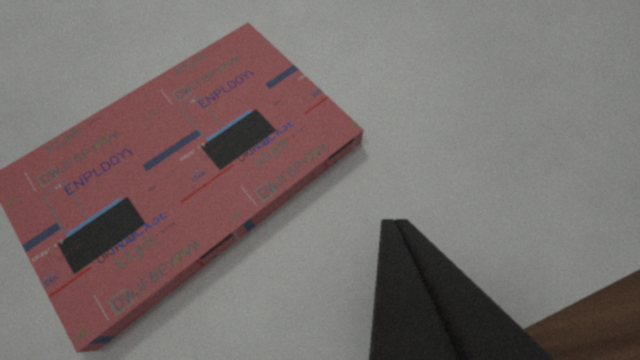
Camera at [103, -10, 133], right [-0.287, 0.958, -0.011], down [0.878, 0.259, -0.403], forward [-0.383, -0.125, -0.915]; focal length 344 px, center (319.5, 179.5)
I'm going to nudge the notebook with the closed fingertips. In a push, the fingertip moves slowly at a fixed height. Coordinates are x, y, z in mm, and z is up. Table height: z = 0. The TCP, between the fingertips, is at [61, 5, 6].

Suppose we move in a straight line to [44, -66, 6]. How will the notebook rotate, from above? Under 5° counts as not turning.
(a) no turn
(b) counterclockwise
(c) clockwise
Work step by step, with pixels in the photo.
The push goes from [393, 225] to [236, 143].
In the photo, it goes mostly left.
The center of mass is at [185, 159].
The push's line passes above the center of mass.
Pushing left, above the center of mass, turns it counterclockwise.
Answer: b
